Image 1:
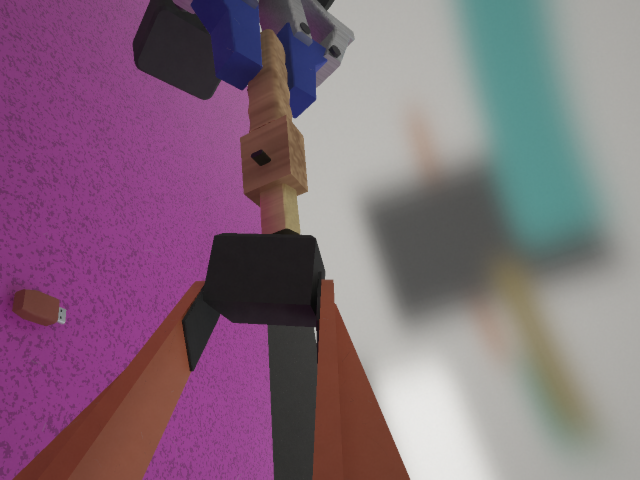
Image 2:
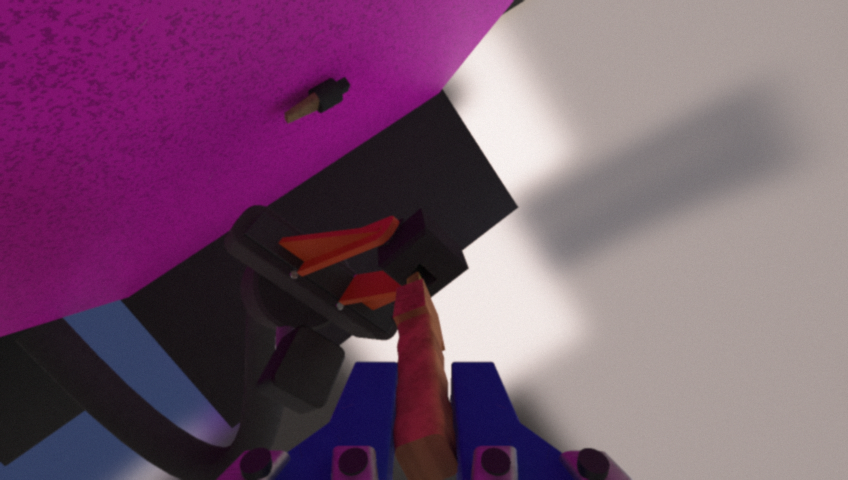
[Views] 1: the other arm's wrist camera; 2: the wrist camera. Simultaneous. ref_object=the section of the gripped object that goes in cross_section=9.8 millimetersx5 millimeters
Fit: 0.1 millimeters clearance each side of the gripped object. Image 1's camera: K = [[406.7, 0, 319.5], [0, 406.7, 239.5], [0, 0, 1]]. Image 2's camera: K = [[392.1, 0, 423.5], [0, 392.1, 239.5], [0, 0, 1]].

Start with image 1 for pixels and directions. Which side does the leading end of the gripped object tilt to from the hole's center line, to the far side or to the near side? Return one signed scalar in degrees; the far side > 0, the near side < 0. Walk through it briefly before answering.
Leading end at (279, 236)
50 mm back along its center line: (269, 98)
If it were straight, that would be at (298, 83)
The difference has a component of 16.4 px to the far side
At about 2.4 px/mm, that's 16.4 / 2.4 = 6.8 mm
Its tail end leans asin(6.8 / 50) = 8° that way, so its leading end points to the near side
=> -8

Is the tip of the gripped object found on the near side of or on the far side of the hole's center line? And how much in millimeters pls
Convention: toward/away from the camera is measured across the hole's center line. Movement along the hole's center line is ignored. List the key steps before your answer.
Image 1: leading end at (279, 236), hole at (280, 247)
Image 2: leading end at (416, 284), hole at (423, 276)
Let g be the gap along the axis, d the offset away from image 1's camera, and s the offset to the right in image 1
s ≈ -0.6 mm
In image 1 it looks 2.5 mm out along the axis: 0.93 g - 0.38 d = 2.5
In image 2 it looks -3.1 mm across the axis (right is positive): 0.68 d + 0.73 s = -3.1
Solving: g = 1.1 mm, d = -3.9 mm
=> 3.9 mm to the near side

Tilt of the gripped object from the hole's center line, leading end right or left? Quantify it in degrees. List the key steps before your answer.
Leading end at (279, 236)
50 mm back along its center line: (269, 98)
If it were straight, that would be at (298, 83)
The difference has a component of 28.3 px left
At about 3.33 px/mm, that's 28.3 / 3.33 = 8.5 mm
Its tail end leans asin(8.5 / 50) = 10° that way, so its leading end points right
=> 10° right

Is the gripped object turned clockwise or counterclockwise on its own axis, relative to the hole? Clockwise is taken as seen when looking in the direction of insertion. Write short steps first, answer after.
Across its leading end, its midline runs from (264, 242) to (295, 230)
Matched to the hole, that would run from (261, 239) to (297, 233)
So it's rolled about 21° clockwise
=> clockwise

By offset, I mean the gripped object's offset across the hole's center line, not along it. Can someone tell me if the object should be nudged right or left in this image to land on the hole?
It should be nudged right.
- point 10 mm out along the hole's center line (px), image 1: (285, 212)
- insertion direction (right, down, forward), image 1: [-0.08, 0.91, -0.40]
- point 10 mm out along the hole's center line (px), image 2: (426, 293)
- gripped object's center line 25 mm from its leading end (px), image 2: (418, 318)
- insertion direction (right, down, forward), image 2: [-0.11, -0.49, 0.87]
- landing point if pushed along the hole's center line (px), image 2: (416, 283)
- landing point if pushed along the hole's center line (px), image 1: (278, 240)
